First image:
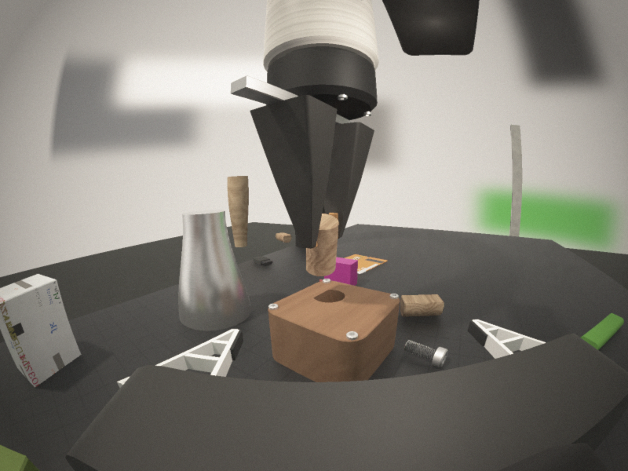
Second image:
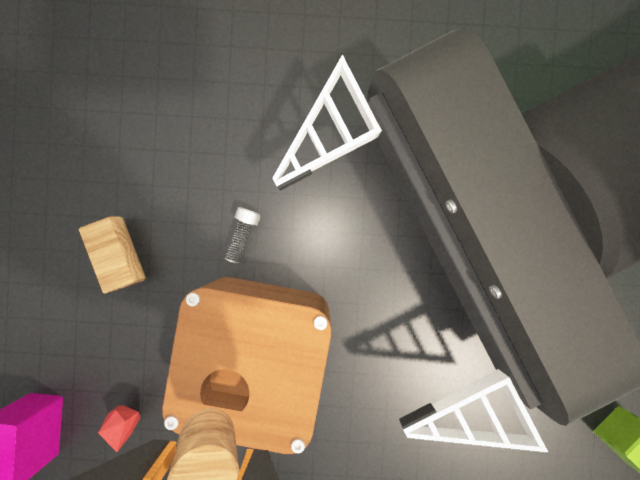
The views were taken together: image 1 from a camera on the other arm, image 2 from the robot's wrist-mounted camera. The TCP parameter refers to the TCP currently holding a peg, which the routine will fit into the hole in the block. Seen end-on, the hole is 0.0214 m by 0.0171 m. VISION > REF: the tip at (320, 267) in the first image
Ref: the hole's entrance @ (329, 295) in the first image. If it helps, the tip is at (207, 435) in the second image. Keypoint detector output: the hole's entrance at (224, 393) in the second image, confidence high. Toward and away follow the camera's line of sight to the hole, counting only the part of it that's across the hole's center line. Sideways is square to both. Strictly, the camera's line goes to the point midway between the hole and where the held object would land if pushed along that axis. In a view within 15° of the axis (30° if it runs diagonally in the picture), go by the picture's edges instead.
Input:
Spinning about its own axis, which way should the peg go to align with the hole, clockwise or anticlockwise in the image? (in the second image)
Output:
It should go clockwise.

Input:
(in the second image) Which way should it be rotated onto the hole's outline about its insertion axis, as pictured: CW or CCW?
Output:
CW

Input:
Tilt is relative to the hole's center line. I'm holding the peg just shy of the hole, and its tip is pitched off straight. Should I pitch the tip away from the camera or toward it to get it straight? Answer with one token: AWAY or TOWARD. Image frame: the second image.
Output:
TOWARD

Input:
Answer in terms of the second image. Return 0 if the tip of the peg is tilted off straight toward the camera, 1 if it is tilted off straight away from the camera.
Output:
1

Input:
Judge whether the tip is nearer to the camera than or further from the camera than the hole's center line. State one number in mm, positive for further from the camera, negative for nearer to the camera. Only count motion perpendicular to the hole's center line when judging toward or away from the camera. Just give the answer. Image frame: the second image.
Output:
6.5

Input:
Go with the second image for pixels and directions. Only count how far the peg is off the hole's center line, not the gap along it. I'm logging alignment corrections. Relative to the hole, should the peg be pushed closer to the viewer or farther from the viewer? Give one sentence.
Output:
It should be pushed closer to the viewer.

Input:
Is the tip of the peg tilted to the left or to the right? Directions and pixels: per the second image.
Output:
The tip is tilted to the left.

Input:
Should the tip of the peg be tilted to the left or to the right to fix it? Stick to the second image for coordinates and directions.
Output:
The tip should be tilted to the right.

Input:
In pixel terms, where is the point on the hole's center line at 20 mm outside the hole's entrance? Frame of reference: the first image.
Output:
(329, 267)

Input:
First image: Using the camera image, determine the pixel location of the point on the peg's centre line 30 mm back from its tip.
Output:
(321, 227)

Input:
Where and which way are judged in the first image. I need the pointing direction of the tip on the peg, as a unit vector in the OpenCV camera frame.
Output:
[-0.01, 0.86, 0.51]

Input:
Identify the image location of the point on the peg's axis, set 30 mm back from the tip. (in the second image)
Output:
(204, 476)

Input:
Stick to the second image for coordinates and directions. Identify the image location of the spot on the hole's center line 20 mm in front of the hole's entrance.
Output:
(208, 420)

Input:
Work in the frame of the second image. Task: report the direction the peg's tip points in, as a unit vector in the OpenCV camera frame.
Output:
[-0.29, 0.16, 0.94]

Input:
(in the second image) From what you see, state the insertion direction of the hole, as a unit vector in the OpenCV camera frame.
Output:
[0.00, -0.02, 1.00]

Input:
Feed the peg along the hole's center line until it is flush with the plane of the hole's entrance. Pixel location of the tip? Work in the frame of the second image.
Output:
(222, 409)

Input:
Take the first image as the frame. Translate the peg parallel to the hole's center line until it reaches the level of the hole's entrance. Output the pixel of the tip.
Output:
(320, 293)

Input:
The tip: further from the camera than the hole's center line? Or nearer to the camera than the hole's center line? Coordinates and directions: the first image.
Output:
further

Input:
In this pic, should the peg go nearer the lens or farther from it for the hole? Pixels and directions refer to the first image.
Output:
Nearer

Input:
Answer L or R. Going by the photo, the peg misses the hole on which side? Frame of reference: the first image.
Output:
L

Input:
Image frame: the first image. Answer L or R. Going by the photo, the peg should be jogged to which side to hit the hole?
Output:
R

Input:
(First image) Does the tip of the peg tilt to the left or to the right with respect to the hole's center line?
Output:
left

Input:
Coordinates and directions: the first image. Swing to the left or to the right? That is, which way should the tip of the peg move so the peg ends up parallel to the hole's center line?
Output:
right
